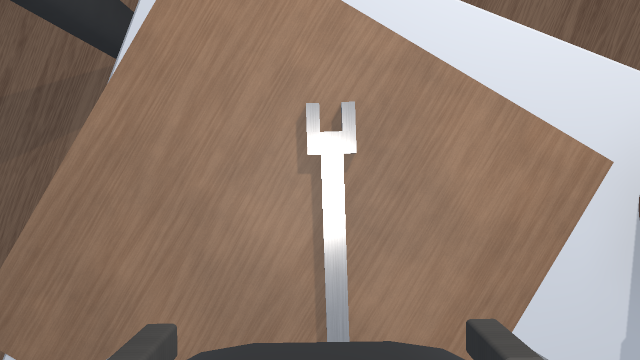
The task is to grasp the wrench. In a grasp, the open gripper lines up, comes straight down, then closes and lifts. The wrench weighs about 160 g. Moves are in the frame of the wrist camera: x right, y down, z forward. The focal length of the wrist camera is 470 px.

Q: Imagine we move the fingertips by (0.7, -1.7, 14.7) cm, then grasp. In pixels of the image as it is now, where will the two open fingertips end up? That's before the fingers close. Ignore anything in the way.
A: (264, 227) and (401, 225)

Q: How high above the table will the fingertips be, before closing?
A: 1.7 cm

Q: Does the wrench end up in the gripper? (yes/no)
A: no

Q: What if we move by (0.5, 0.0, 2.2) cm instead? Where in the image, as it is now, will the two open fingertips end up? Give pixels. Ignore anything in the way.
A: (213, 317) and (460, 314)

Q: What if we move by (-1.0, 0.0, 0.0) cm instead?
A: (144, 339) and (431, 335)
